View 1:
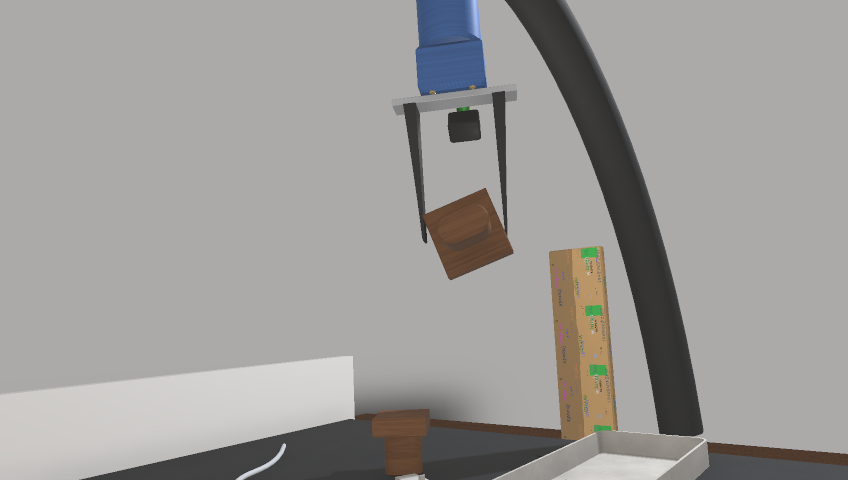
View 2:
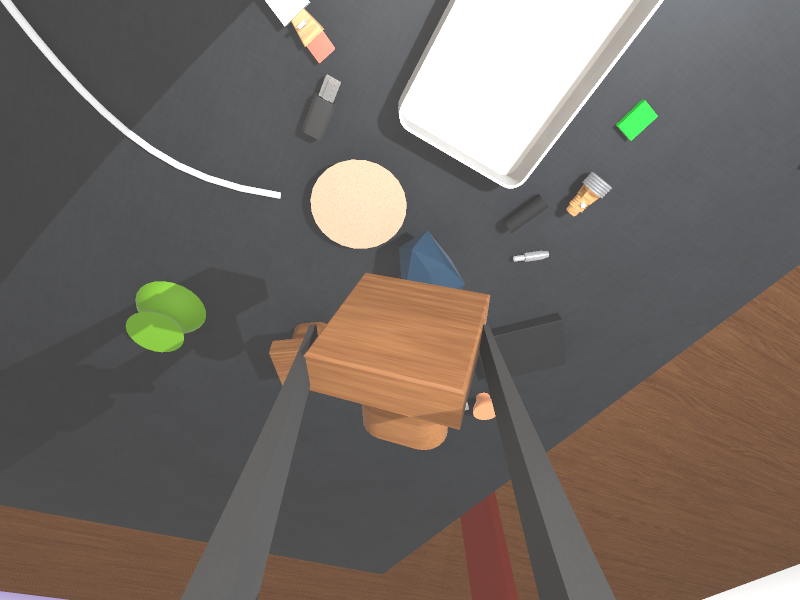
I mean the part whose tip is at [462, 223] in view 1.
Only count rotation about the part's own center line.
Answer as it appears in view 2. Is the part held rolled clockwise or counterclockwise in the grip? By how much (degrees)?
18° clockwise
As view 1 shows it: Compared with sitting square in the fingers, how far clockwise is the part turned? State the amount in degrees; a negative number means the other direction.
-18
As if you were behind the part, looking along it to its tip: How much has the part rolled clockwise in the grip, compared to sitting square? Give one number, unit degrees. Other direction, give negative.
+18
